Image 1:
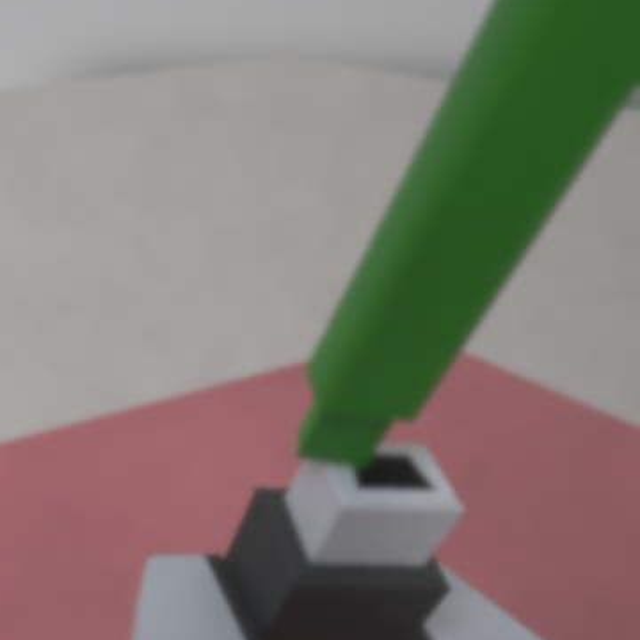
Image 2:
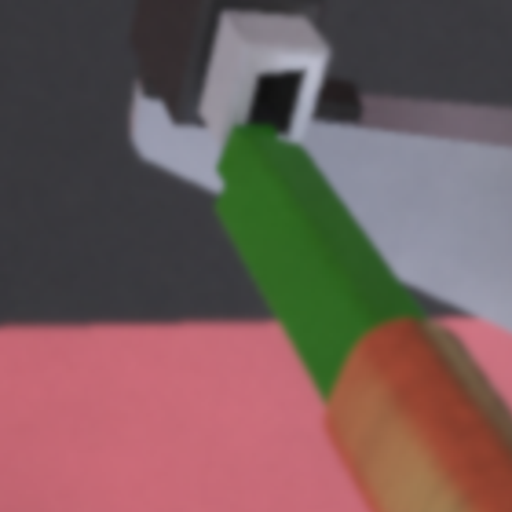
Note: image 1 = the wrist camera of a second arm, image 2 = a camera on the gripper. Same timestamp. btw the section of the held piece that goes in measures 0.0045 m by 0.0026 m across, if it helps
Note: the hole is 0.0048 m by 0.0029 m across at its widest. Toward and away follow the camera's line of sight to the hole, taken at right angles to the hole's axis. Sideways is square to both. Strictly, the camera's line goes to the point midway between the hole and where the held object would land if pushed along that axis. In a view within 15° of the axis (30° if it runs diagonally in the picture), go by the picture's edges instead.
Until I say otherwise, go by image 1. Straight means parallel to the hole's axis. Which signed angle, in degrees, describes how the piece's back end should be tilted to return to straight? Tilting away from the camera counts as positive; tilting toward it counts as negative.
-3°
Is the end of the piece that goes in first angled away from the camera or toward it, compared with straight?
toward
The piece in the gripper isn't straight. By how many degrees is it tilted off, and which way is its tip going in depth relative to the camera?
3°, tip toward the camera
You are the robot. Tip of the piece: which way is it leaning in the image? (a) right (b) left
b
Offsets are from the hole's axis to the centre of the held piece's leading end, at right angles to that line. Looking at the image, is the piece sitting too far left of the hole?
Yes
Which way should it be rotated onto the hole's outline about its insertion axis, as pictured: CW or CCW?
CCW
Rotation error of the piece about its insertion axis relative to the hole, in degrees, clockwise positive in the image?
+9
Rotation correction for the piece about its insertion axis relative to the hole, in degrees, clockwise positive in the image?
-9
